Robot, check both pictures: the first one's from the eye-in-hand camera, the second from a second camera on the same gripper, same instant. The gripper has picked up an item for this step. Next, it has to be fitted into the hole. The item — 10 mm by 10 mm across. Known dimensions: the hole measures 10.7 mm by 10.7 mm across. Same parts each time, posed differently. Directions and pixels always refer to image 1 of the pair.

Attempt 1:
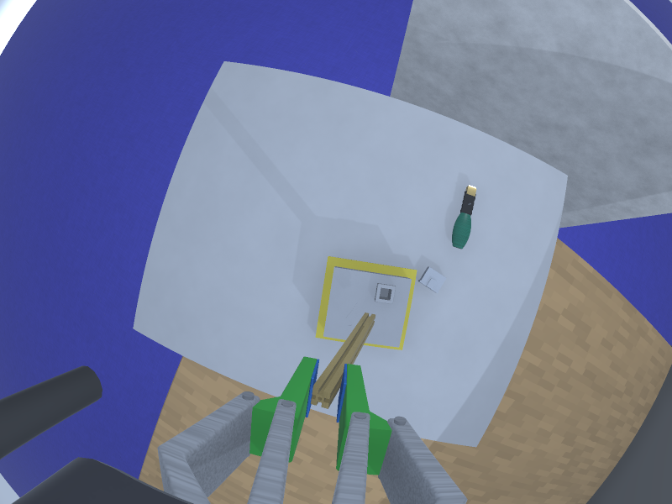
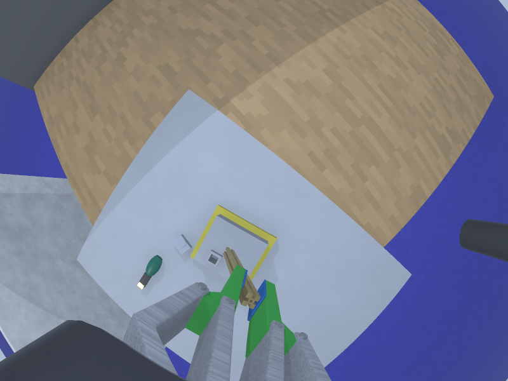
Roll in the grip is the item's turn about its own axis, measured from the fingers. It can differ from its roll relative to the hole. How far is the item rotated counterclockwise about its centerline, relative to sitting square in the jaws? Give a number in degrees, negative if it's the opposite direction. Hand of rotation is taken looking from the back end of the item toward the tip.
0.9
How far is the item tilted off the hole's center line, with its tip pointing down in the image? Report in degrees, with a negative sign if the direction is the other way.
-5.6
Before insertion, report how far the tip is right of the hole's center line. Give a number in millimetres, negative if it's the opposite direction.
-15.7
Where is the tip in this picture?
(369, 318)
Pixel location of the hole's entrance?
(385, 294)

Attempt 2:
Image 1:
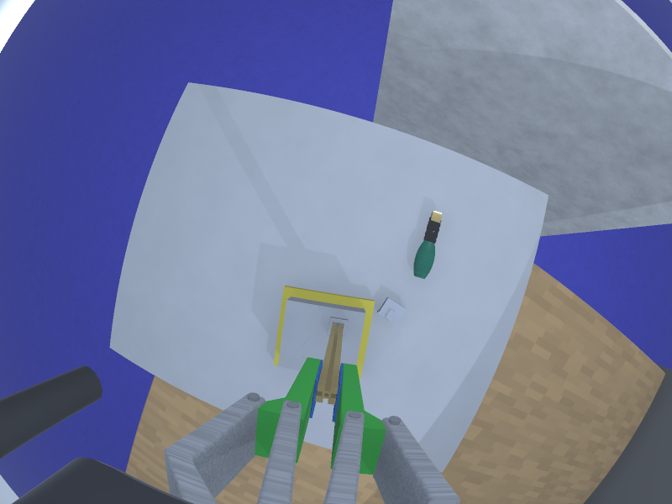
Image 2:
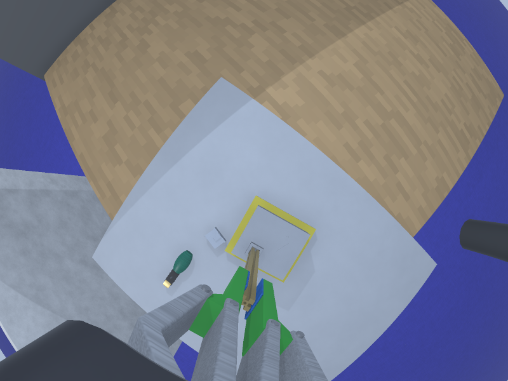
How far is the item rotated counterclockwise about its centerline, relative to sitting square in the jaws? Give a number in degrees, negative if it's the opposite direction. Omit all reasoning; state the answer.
0.0
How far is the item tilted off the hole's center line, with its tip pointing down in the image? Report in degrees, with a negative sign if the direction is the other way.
-0.3
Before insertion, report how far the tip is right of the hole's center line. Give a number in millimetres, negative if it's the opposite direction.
-0.1
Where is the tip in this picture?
(337, 328)
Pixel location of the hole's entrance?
(337, 328)

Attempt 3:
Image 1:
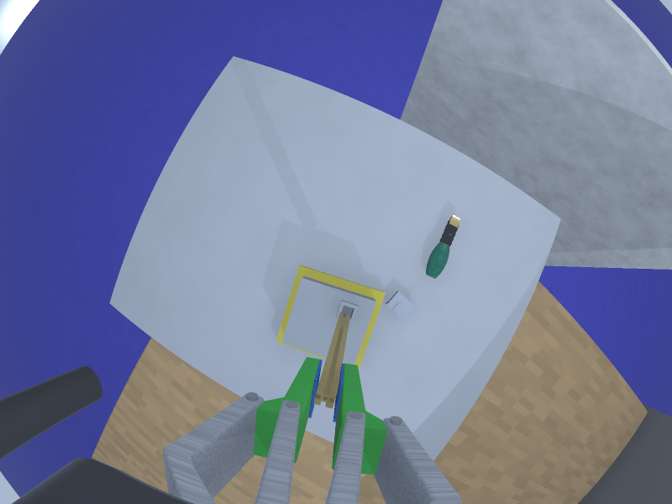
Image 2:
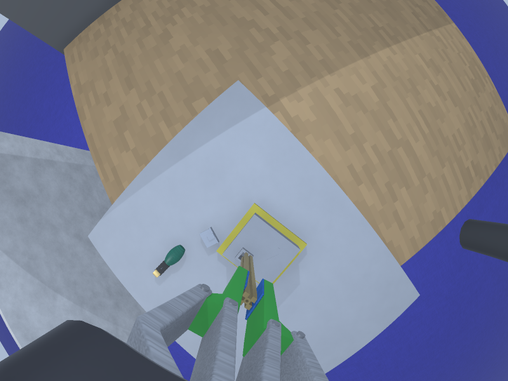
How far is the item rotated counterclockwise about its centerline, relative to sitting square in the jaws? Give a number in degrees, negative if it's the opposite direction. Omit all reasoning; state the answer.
-5.7
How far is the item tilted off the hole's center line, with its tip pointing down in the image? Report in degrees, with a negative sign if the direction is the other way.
-5.7
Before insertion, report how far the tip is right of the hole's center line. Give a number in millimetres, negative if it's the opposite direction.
-3.2
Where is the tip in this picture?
(343, 318)
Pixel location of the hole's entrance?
(347, 312)

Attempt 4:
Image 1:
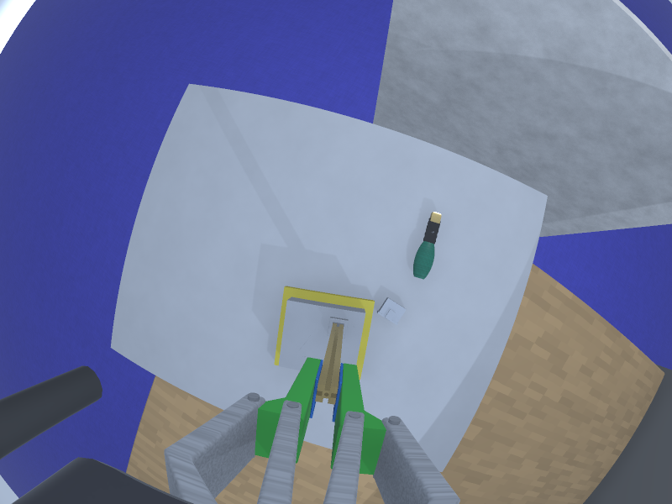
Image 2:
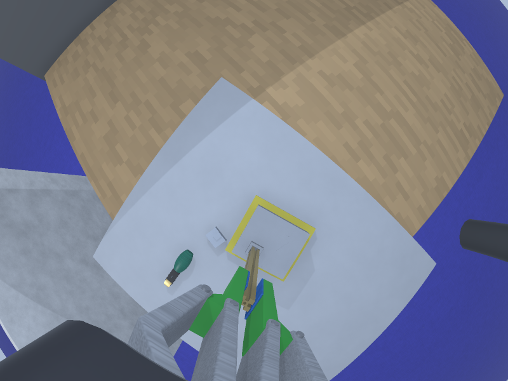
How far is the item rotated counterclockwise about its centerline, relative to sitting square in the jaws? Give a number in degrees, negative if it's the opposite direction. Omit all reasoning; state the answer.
0.0
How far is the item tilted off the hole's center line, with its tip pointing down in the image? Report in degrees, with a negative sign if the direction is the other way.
0.0
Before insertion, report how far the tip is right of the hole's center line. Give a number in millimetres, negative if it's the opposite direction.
0.0
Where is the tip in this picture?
(337, 328)
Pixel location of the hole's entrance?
(337, 328)
